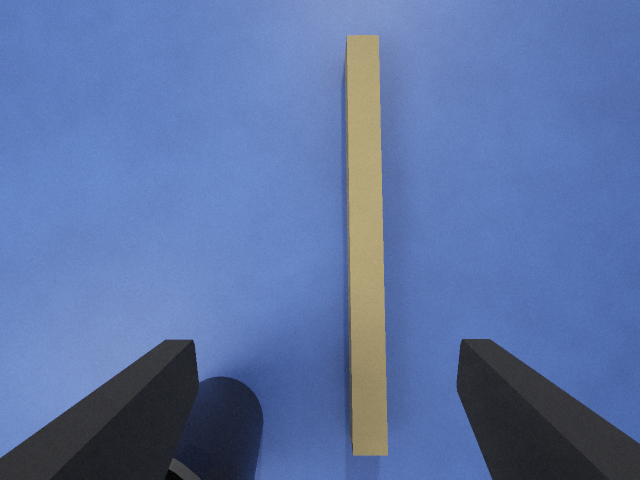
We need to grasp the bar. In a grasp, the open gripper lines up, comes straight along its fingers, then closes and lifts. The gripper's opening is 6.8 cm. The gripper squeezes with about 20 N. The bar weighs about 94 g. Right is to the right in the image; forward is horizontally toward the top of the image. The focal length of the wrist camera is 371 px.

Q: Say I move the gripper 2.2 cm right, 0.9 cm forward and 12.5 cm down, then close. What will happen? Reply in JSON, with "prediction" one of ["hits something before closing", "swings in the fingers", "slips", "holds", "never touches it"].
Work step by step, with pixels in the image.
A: Open fingertips: (305, 297) and (420, 296)
Their height above the table: 0.9 cm
Way in: clear.
The fingers overlap it by 1.8 cm from their tips.
Width at the pads: 1.8 cm
Once gripped, the pads press on it head-on.
Weight: about 94 g
Center of mass: (364, 237)
The pads can hold that.
Answer: {"prediction": "holds"}

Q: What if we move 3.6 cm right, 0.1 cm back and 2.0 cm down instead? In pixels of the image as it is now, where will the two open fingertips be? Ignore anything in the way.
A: (333, 351) and (553, 351)

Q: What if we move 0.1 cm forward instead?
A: (197, 359) and (458, 359)

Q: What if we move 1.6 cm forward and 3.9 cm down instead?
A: (234, 293) and (419, 292)

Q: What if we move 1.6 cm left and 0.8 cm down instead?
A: (150, 356) and (390, 356)

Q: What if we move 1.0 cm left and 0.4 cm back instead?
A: (157, 379) and (419, 379)

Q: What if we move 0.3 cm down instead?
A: (200, 360) and (454, 360)
